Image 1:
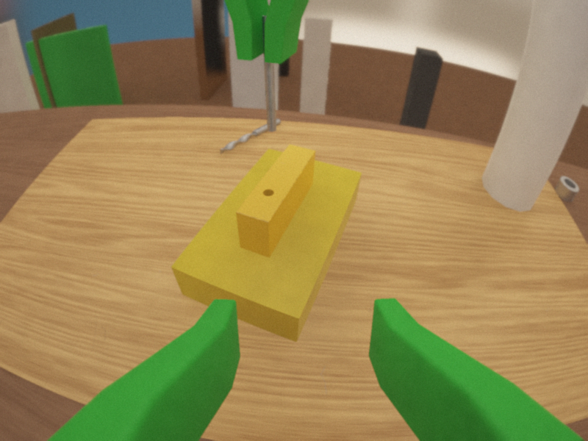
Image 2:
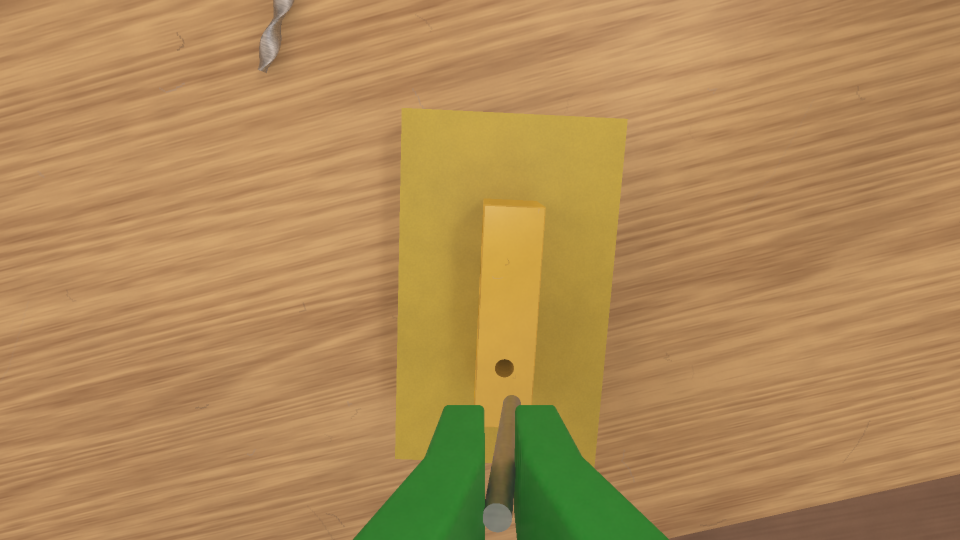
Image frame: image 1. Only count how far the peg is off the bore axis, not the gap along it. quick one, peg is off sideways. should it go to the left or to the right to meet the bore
to the left

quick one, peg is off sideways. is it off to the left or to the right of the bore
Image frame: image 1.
to the right

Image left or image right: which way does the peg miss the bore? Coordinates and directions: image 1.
Image right

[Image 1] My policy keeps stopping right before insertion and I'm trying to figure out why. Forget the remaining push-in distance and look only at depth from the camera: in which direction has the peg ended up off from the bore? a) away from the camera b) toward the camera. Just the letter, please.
a

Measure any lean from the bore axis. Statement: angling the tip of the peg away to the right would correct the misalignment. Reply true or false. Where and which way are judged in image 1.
false

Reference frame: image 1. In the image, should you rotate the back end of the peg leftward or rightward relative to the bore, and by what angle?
Rightward, 2°

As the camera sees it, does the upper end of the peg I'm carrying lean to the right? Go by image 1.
No

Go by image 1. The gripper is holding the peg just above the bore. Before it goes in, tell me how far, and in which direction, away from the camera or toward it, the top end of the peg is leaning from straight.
9 degrees, away from the camera
